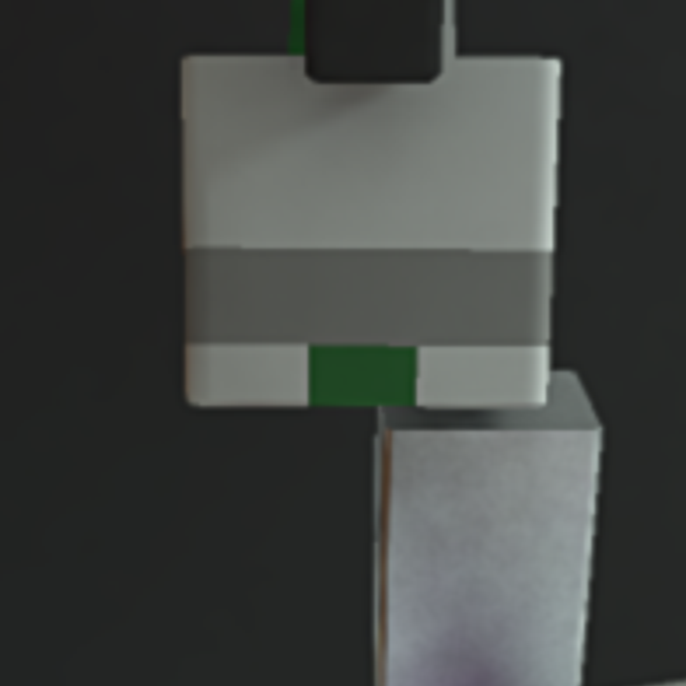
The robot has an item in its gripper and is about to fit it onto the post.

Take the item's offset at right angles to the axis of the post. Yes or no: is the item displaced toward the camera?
Yes
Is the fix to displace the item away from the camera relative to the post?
Yes
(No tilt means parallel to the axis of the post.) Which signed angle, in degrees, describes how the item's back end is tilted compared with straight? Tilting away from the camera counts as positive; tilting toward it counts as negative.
+14°
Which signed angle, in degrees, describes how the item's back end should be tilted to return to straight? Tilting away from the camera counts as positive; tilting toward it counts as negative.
-14°
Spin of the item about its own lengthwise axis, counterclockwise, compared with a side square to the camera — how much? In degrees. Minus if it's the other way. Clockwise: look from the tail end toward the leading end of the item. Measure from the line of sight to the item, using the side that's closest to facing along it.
2
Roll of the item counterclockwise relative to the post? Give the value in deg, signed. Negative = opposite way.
0
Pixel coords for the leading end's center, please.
(362, 400)
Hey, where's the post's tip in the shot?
(484, 399)
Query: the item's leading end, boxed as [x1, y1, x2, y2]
[184, 394, 549, 407]
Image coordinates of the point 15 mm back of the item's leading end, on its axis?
(364, 188)
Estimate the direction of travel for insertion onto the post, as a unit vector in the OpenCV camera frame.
[0.00, 0.88, 0.48]
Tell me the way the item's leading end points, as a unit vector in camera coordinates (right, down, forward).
[-0.01, 0.97, 0.25]
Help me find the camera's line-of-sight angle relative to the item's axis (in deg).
88
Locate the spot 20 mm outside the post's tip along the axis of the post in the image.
(496, 139)
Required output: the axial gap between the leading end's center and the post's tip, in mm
3
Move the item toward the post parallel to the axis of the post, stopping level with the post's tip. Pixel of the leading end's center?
(361, 442)
